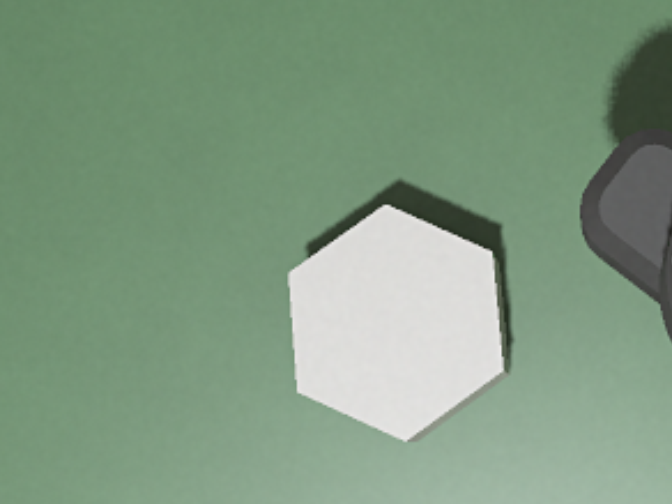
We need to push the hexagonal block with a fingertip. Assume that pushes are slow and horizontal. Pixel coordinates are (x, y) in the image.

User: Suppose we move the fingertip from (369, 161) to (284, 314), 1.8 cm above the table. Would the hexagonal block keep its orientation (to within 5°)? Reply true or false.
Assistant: false

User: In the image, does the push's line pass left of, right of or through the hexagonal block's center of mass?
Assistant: Left of it

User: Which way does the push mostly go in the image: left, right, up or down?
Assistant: down
